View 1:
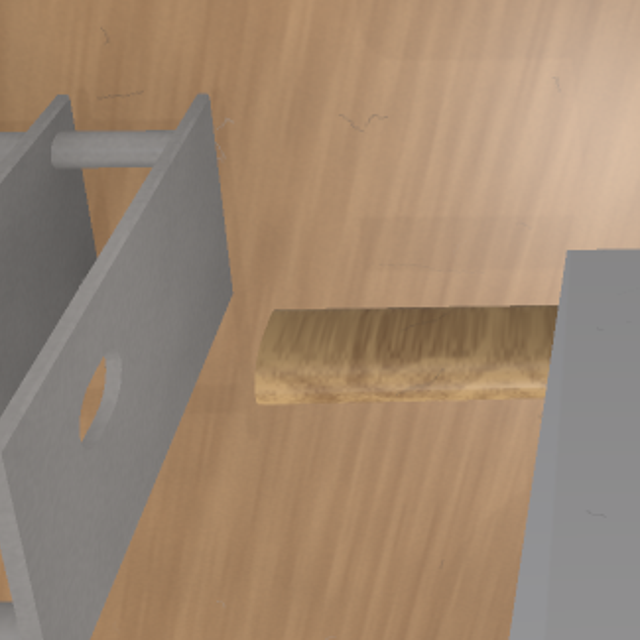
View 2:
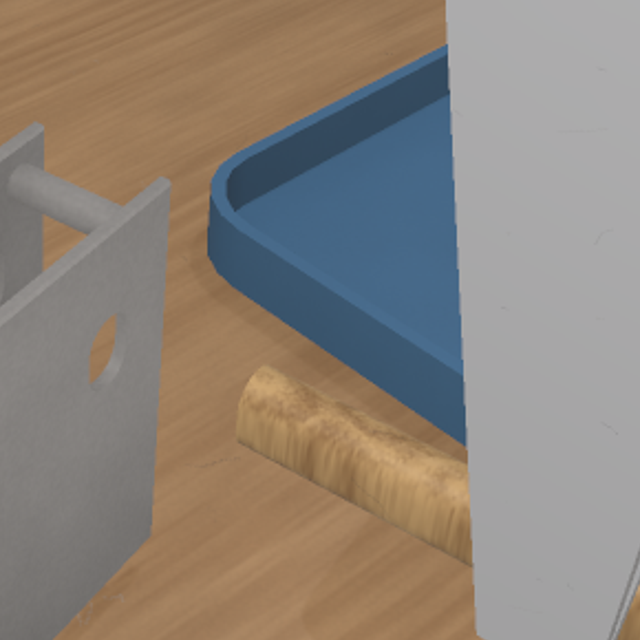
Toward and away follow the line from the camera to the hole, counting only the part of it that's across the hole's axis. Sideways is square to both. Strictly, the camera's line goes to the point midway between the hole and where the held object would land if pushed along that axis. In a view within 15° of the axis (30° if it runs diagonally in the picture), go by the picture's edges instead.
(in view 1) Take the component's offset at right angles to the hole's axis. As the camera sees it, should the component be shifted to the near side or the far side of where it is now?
the far side
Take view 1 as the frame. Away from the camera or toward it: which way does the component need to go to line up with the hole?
away
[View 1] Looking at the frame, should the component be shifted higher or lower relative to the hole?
Lower
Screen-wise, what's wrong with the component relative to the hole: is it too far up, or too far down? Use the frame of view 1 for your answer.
It's too far up on the screen.
